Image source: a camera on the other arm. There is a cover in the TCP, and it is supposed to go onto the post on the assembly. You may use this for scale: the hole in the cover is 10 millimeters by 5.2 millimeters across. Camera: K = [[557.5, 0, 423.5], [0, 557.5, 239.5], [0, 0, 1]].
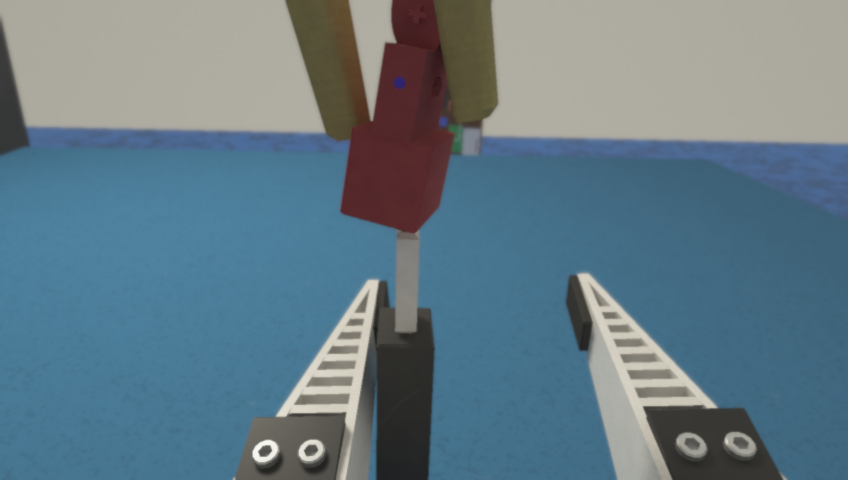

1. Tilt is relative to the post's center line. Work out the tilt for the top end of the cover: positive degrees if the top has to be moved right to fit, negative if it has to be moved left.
-9°
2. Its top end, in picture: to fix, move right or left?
left
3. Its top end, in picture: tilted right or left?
right
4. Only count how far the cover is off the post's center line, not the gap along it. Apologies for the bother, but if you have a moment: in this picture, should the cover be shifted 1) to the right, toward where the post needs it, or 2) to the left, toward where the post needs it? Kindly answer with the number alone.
1
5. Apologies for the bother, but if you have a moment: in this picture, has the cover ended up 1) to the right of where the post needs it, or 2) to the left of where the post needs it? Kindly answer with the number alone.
2
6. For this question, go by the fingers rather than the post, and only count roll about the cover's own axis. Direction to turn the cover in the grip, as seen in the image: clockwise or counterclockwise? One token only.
clockwise
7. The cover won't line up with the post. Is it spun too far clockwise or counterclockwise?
It's spun 17° too far clockwise.
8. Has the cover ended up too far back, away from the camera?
No
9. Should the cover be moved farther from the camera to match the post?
Yes
